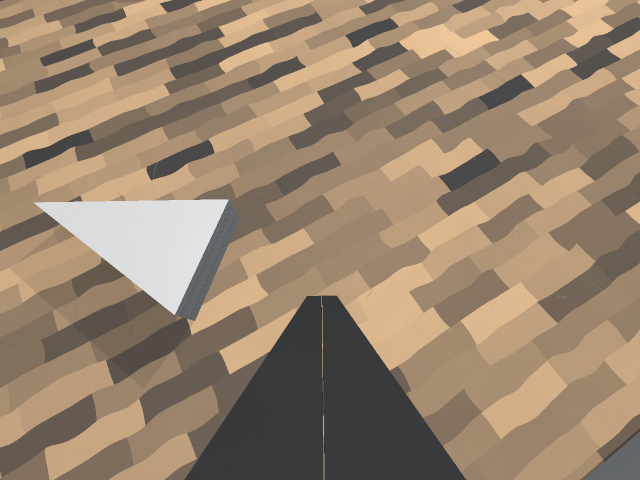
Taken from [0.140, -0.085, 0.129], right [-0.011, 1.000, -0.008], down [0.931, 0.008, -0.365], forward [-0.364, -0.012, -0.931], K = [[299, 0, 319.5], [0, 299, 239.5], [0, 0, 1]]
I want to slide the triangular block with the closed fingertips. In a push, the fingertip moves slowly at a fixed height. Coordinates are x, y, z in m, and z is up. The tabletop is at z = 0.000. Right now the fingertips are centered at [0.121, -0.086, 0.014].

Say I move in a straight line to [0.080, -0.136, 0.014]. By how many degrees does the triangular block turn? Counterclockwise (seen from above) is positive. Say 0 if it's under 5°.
16
